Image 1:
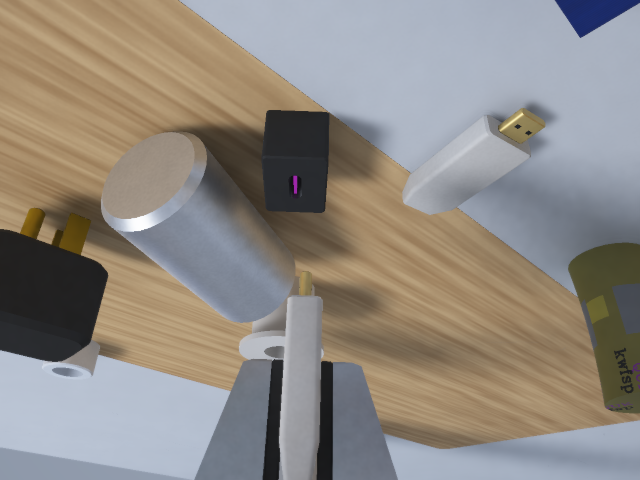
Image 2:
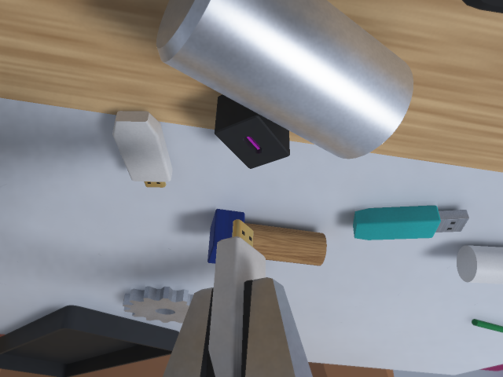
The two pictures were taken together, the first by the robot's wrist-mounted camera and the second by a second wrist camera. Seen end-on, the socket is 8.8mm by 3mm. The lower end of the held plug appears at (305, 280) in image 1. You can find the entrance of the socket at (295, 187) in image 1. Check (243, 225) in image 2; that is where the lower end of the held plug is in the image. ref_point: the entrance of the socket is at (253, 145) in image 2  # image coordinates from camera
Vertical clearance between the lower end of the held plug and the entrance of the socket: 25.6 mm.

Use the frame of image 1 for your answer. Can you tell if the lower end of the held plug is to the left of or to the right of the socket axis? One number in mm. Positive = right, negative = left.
3

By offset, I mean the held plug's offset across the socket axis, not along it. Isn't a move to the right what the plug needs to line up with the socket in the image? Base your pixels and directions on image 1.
No

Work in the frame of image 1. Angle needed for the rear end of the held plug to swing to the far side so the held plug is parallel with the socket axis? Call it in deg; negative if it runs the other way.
-0.6

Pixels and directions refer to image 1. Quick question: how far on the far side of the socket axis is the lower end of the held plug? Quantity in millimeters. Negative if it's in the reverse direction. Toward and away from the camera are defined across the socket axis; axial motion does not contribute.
-2

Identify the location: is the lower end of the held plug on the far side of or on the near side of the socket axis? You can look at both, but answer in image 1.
Near side

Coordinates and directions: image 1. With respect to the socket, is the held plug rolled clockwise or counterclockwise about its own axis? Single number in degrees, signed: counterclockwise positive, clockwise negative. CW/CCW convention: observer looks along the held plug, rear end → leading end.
-0.5

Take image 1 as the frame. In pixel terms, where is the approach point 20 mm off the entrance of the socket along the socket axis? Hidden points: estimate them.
(290, 260)

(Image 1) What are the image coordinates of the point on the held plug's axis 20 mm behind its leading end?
(301, 374)

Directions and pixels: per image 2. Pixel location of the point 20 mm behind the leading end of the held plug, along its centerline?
(240, 297)

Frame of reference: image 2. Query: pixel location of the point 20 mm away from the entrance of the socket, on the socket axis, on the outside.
(251, 202)

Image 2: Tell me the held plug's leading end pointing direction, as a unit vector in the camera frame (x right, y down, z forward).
[0.04, -0.83, 0.55]

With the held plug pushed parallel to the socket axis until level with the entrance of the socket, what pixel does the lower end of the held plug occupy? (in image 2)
(246, 151)

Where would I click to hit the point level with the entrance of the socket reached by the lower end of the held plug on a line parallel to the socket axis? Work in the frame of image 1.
(309, 183)

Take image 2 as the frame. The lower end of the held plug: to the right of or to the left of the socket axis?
Left

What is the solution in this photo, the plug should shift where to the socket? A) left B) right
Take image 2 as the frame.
B
